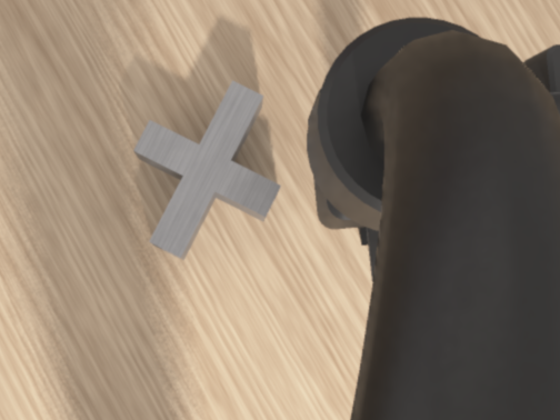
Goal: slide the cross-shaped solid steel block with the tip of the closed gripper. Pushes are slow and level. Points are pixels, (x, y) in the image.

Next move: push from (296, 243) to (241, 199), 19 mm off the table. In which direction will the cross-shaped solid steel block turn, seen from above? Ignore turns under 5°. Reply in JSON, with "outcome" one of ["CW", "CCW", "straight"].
{"outcome": "straight"}
